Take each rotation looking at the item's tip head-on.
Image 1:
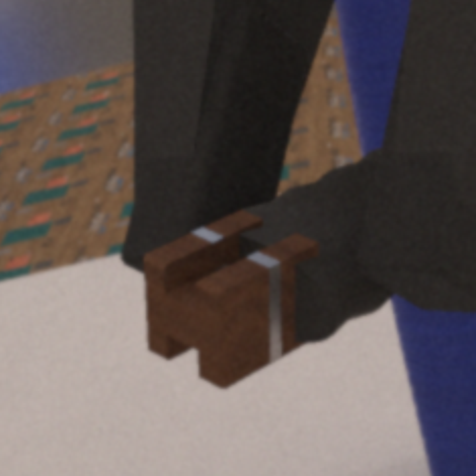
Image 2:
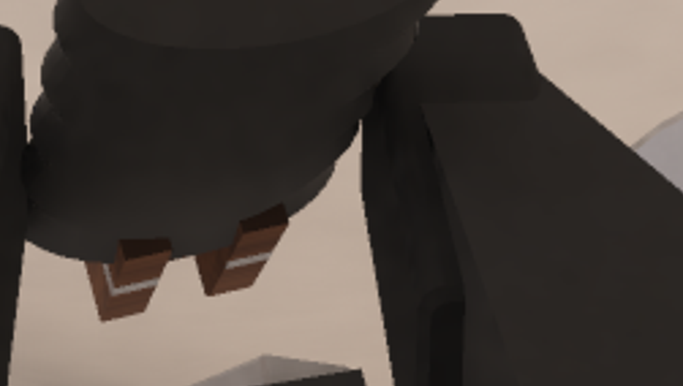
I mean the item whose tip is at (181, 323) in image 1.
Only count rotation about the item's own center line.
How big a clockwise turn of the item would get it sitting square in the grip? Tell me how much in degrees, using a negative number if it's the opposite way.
-15
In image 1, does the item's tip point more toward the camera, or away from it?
Toward
